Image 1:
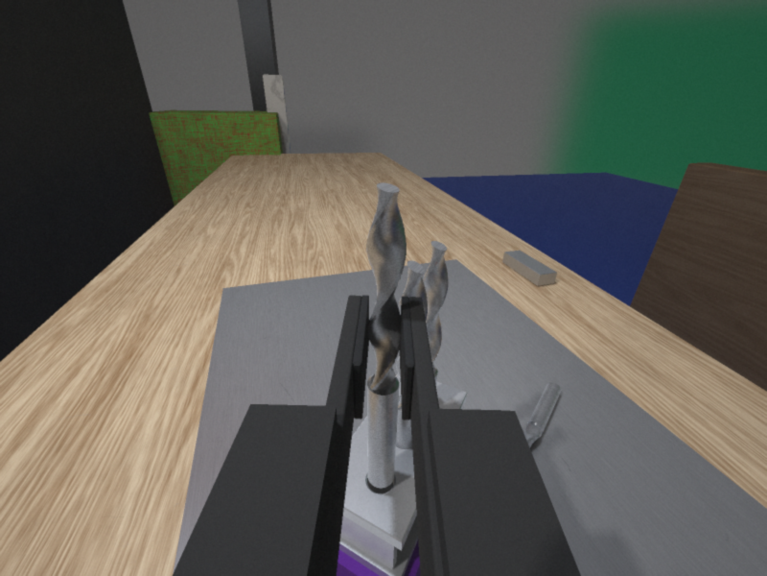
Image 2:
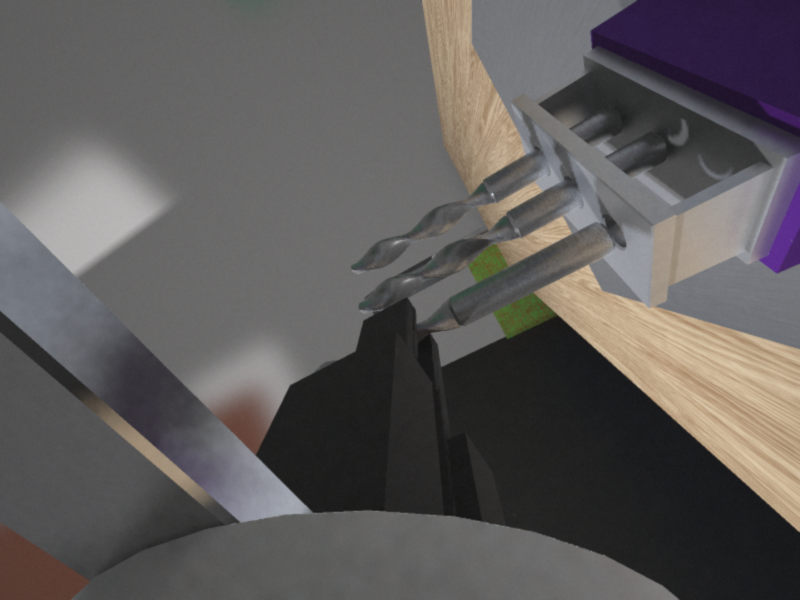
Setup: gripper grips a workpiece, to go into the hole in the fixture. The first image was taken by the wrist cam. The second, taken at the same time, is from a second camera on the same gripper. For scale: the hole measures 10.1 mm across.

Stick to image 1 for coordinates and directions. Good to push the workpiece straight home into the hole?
Yes. It's lined up and straight, so slide it straight in.
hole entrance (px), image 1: (380, 479)
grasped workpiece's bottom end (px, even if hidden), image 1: (380, 476)
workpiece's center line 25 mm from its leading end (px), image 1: (382, 430)
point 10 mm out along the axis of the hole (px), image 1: (381, 462)
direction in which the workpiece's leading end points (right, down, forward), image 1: [-0.02, 0.88, 0.48]
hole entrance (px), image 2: (613, 232)
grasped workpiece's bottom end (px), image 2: (606, 235)
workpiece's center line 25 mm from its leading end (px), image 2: (521, 279)
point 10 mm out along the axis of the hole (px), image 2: (577, 250)
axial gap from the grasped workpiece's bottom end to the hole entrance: 2 mm
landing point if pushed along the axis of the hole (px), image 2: (613, 232)
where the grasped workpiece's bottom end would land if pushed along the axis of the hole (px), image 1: (380, 479)
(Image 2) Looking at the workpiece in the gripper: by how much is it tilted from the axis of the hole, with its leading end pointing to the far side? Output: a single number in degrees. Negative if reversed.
0
